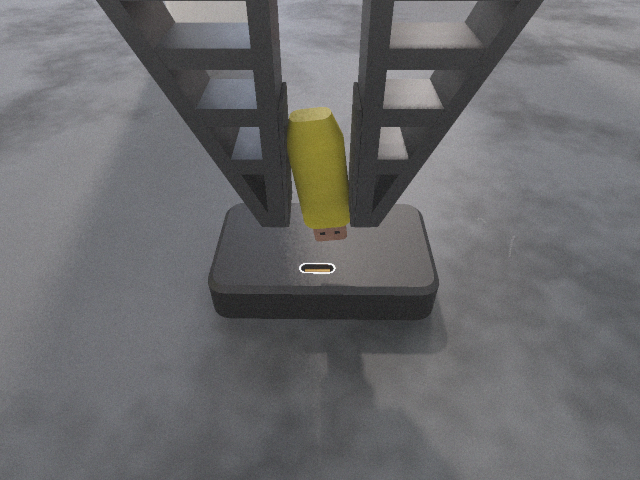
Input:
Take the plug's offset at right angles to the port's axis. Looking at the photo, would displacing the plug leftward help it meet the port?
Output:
Yes
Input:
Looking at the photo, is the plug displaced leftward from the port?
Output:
No
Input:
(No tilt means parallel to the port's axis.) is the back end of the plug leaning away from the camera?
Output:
no
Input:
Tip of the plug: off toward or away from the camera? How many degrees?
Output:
Away, 10°
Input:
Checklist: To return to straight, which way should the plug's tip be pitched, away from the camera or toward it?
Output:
The tip should be pitched 10° toward the camera.
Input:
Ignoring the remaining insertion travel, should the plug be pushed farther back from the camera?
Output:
No.
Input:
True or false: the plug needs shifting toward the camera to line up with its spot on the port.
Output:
True
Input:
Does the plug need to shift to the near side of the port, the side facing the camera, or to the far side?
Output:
near
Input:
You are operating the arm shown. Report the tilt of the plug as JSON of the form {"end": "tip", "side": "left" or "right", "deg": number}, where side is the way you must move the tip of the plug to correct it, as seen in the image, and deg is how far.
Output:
{"end": "tip", "side": "left", "deg": 7}
